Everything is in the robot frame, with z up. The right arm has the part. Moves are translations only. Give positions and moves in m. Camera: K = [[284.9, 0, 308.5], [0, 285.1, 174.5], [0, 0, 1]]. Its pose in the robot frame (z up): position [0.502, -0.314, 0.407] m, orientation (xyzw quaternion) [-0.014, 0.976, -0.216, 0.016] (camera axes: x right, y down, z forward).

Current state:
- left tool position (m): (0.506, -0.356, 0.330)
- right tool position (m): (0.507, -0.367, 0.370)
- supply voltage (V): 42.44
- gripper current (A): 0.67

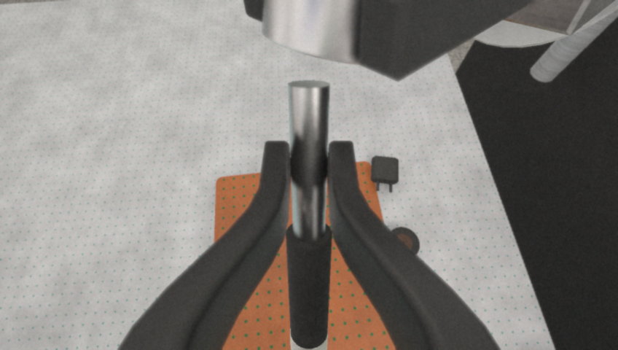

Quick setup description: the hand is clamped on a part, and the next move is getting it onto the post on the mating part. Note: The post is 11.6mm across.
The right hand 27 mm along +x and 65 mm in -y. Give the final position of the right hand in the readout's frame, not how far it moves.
(0.534, -0.432, 0.370)
